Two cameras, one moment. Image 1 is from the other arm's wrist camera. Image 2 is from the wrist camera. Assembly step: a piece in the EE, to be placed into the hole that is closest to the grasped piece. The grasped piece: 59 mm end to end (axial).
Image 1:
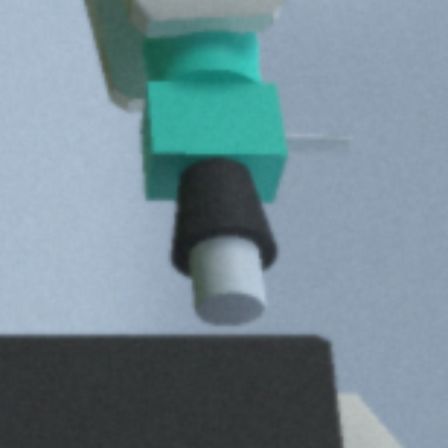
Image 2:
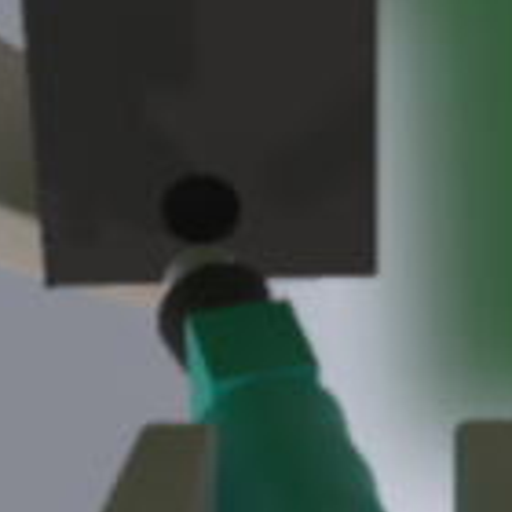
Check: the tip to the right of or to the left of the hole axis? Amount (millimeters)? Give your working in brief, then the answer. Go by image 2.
Tip at (201, 276), hole at (201, 209)
Gap along the axis ≈ 6.4 mm
Pushed straight in, it lands at (202, 239)
Its miss has a component of 2.8 px right
Scale that way ≈ 10.5 px/mm
Offset = 2.8 / 10.5 = 0.3 mm
=> right, 0.3 mm
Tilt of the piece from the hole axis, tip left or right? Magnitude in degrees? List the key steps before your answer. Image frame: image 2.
Tip at (201, 276)
30 mm back along its center line: (284, 488)
If it were straight, that would be at (192, 492)
The difference has a component of 92.5 px right
At about 13.22 px/mm, that's 92.5 / 13.22 = 7.0 mm
Its back end leans asin(7.0 / 30) = 13° that way, so its tip points left
=> left, 13°
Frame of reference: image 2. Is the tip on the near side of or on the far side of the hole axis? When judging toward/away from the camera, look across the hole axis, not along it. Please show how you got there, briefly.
Image 2: tip at (201, 276), hole at (201, 209)
Image 1: tip at (230, 309), hole at (201, 376)
Let g be the gap along the axis, d the offset away from image 2's camera, and s the offset to the right in image 2
s ≈ 0.3 mm
In image 2 it looks 6.0 mm out along the axis: 0.5 g + 0.87 d = 6.0
In image 1 it looks 6.1 mm out along the axis: 0.97 g - 0.02 d - 0.23 s = 6.1
Solving: g = 6.4 mm, d = 3.2 mm
=> far side
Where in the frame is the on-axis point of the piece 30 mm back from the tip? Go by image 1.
(202, 70)
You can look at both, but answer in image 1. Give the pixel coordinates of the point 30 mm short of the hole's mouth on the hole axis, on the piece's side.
(179, 89)
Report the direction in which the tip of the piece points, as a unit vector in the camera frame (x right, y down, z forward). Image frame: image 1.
[-0.02, 0.76, -0.65]
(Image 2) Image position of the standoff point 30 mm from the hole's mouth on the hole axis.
(192, 404)
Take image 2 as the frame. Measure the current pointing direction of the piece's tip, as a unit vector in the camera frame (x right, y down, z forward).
[-0.26, -0.35, 0.90]
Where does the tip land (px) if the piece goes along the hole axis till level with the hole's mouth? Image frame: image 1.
(236, 376)
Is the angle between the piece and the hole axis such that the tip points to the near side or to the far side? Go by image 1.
near side
